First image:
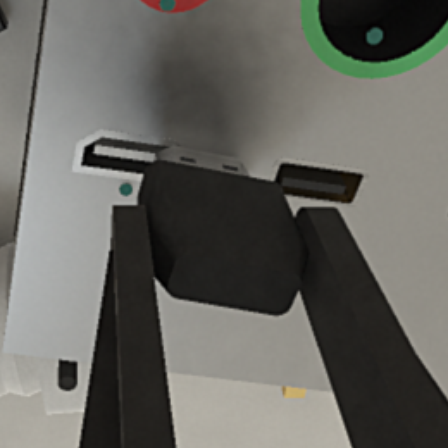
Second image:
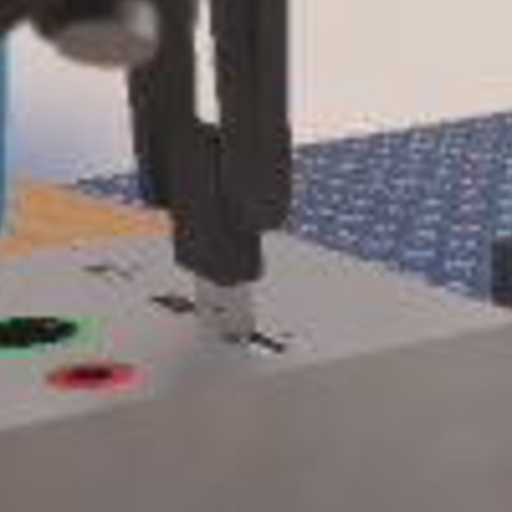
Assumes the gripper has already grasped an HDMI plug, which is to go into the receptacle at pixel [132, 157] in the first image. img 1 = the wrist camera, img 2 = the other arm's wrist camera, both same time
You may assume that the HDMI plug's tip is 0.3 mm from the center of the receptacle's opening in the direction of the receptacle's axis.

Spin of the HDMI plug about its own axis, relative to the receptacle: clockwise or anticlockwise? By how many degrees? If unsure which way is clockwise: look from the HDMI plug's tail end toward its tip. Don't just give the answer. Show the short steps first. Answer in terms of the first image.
Across its tip, its midline runs from (154, 155) to (246, 173)
Matched to the receptacle, that would run from (153, 158) to (247, 171)
So it's rolled about 3° clockwise
Final answer: 3° clockwise

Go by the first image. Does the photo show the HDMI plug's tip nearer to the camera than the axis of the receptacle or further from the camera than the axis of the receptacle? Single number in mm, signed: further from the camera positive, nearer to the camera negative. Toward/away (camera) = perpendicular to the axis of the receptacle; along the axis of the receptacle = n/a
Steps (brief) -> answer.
The first image: tip at (200, 164), receptacle at (132, 157)
The second image: tip at (224, 326), receptacle at (257, 341)
Let g be the gap along the axis, d the offset away from the first image's camera, and s the offset to the right in the first image
s ≈ 9.4 mm
In the first image it looks 2.3 mm out along the axis: 0.47 g + 0.88 d - 0.07 s = 2.3
In the second image it looks 2.7 mm out along the axis: 0.96 g + 0.21 d + 0.18 s = 2.7
Solving: g = 0.4 mm, d = 3.2 mm
Final answer: 3.2

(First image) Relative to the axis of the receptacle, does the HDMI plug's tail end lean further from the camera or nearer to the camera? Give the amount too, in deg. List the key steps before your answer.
If it were straight, the HDMI plug would be seen about 29° from end-on
It's seen about 27° from end-on
Its tail end leans 29 - 27 = 2° nearer to the camera, so its tip points further from the camera
Final answer: 2° nearer
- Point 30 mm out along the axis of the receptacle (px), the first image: (146, 280)
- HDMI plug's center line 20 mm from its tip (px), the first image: (220, 236)
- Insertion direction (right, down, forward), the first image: [0.01, -0.61, 0.79]
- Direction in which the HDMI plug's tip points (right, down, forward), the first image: [0.01, -0.58, 0.82]
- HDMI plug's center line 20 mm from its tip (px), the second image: (212, 201)
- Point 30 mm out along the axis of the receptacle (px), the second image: (246, 145)
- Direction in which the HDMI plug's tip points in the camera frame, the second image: [0.06, 0.92, 0.38]
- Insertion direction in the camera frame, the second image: [0.03, 0.94, 0.35]
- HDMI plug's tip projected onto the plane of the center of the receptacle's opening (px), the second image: (224, 328)
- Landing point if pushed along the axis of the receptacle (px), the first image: (200, 164)

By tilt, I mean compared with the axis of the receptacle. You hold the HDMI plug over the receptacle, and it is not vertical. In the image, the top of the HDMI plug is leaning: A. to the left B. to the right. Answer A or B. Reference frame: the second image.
A

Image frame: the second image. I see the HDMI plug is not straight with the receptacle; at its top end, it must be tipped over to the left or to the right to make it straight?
It must be tipped to the right.
